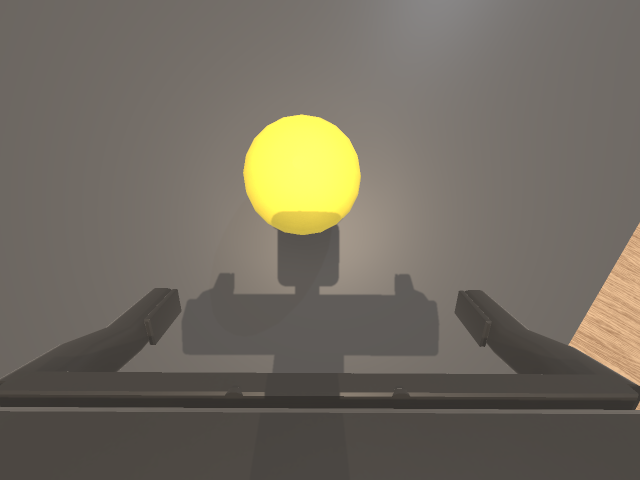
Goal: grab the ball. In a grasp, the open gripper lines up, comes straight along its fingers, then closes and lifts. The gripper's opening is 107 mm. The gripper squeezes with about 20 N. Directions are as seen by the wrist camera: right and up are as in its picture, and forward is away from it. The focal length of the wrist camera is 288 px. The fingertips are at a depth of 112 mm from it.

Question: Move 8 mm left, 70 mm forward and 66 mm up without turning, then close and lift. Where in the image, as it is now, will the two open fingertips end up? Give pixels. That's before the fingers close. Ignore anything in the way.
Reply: [221, 172] and [391, 173]

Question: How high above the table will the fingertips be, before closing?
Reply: 32 mm

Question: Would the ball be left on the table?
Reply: No

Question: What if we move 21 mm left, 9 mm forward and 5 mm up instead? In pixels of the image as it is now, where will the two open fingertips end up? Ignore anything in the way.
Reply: [141, 283] and [396, 285]

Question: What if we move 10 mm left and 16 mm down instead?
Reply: [153, 342] and [429, 343]
